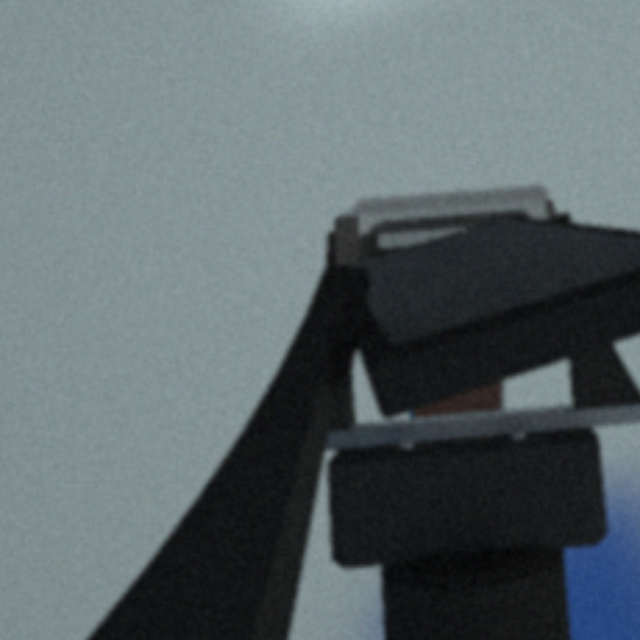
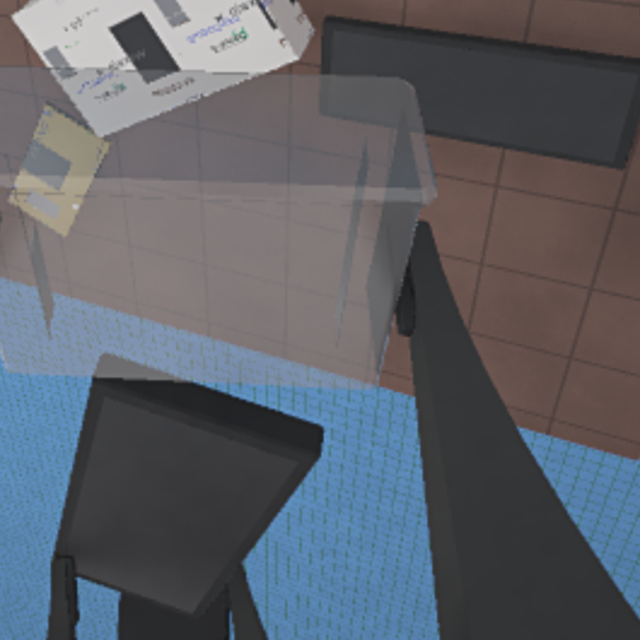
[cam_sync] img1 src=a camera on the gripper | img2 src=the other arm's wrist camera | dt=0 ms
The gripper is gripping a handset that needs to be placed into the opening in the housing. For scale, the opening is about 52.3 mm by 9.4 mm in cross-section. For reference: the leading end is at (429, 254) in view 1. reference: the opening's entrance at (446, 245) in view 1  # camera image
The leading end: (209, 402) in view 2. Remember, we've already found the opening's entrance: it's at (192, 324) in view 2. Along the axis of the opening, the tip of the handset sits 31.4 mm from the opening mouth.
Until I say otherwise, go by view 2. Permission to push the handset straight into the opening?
Not yet. Swing the handset's tail end 11.8° right and 3.6° toward the camera, pivoting on its leading end. Twist it 10.4° clockwise, as seen from its tail end. Shift the handset 3 mm left and 2 mm toward the camera. Then slide it straight in.
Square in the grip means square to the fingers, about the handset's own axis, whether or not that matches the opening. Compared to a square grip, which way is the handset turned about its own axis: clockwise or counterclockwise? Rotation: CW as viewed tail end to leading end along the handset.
counterclockwise
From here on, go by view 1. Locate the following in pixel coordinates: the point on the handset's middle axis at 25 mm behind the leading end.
(444, 261)
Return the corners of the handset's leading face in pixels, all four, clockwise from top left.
(334, 270), (514, 217), (520, 238), (339, 292)
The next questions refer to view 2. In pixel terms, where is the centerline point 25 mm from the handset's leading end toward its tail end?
(187, 450)
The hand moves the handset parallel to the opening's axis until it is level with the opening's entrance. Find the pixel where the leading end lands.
(208, 317)
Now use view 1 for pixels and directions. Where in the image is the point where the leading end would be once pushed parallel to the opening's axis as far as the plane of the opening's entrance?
(437, 239)
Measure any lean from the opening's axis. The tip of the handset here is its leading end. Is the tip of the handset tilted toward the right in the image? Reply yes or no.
no
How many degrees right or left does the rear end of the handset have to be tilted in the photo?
11.9° left.
